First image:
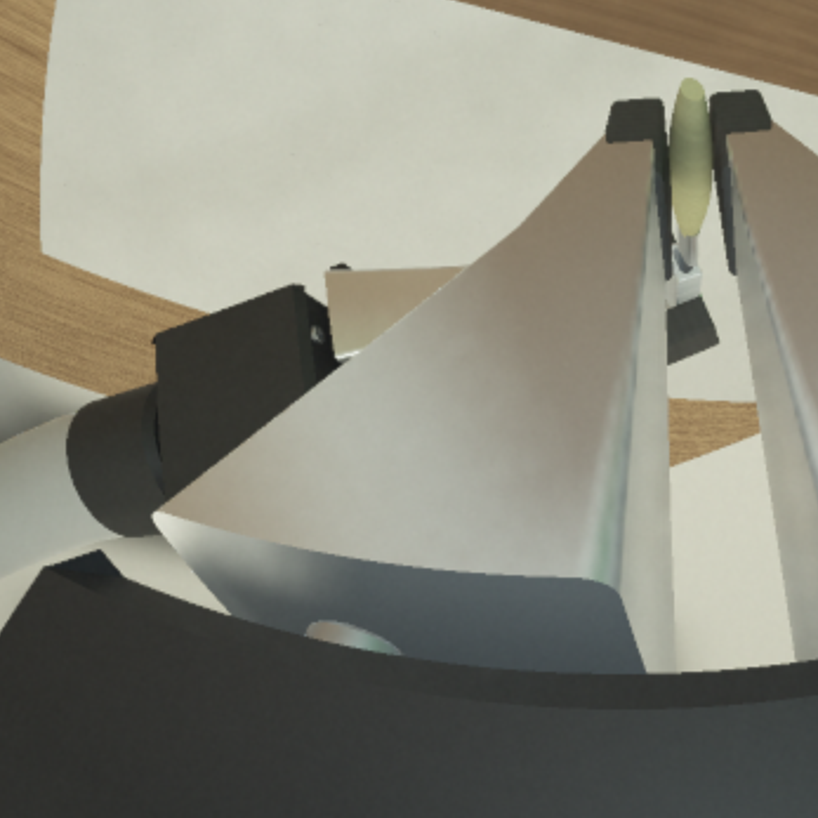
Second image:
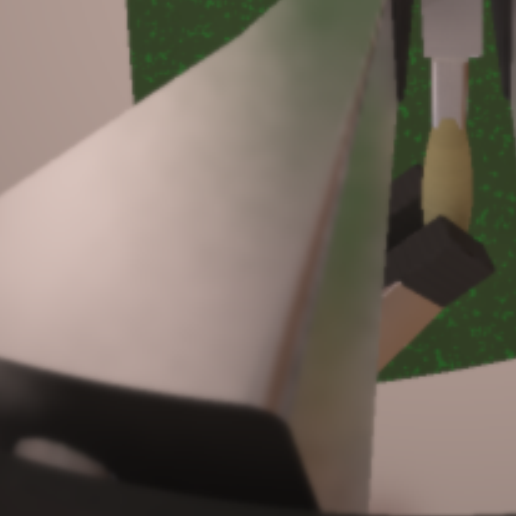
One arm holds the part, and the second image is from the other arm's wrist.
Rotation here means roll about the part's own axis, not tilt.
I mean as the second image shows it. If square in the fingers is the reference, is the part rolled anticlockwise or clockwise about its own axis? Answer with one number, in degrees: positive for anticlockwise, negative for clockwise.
-23
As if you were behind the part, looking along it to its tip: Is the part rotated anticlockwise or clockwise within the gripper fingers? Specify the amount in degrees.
23 degrees anticlockwise
